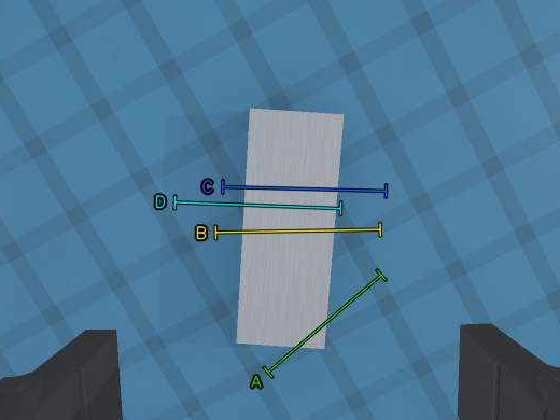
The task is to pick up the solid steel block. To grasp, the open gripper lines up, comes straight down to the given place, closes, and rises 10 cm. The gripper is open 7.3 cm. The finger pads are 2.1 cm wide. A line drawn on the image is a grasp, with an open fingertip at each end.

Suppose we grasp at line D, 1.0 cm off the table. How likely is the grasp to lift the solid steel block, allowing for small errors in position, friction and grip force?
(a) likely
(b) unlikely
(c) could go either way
a
